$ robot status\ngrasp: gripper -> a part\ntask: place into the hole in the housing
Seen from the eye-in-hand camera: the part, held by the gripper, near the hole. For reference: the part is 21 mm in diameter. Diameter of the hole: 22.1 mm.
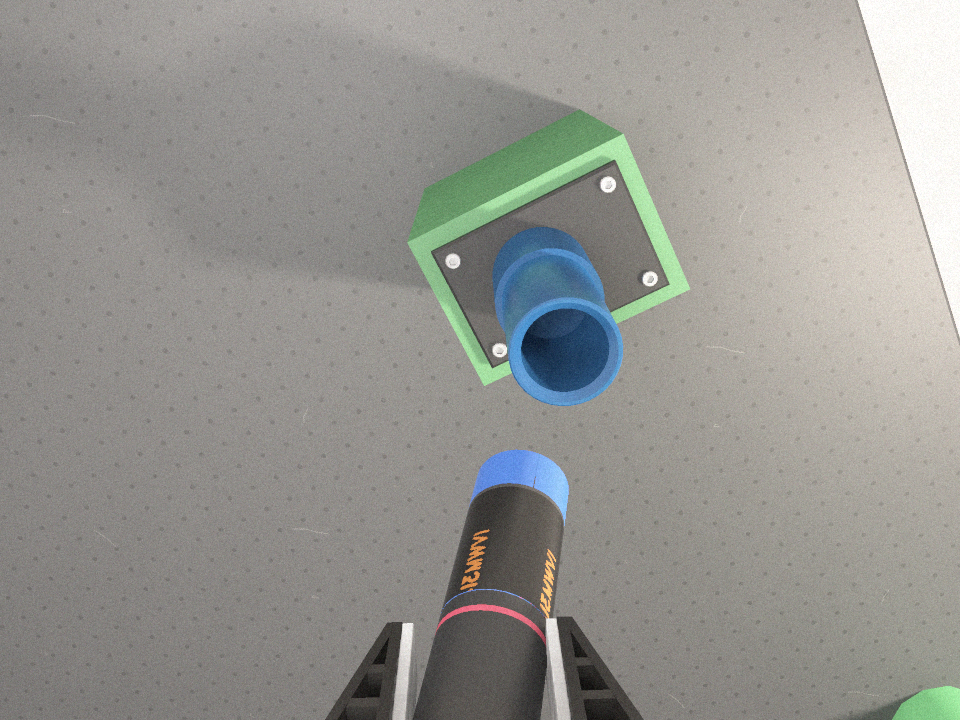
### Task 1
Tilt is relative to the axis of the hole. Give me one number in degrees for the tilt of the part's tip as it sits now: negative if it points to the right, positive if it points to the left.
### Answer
-12.5°
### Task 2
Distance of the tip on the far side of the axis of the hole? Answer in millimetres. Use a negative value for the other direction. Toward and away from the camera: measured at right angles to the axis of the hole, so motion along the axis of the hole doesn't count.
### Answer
+19
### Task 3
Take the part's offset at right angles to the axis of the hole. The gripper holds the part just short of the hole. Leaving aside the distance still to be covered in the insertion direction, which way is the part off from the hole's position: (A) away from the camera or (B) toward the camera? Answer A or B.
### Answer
A
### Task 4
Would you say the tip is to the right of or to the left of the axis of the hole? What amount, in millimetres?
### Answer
16 mm left
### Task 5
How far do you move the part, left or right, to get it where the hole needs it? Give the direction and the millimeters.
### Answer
16 mm right
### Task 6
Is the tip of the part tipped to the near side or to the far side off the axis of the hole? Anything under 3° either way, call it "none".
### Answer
Near side
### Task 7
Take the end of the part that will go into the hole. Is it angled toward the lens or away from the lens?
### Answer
Toward the lens
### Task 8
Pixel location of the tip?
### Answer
(522, 485)
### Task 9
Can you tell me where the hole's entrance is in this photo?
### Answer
(565, 353)
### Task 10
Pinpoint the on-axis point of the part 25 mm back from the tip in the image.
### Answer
(507, 564)
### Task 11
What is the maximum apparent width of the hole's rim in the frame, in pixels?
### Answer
90
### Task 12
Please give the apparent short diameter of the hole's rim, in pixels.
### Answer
83
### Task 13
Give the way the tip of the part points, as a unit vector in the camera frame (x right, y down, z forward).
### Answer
[0.16, -0.53, 0.84]
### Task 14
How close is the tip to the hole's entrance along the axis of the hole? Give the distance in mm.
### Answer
27 mm
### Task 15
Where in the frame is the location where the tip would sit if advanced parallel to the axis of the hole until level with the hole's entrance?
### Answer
(516, 436)
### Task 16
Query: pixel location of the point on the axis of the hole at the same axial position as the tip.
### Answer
(578, 393)
